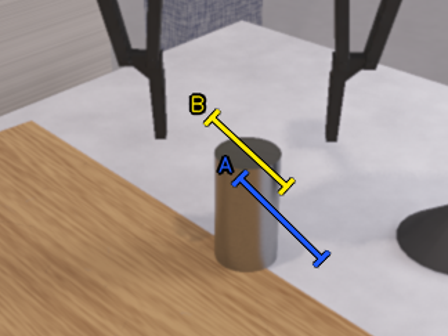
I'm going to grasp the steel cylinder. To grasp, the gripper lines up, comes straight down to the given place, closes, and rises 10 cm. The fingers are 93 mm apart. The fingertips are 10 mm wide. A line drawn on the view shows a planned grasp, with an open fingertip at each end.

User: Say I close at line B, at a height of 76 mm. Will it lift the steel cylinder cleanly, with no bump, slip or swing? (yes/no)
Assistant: no
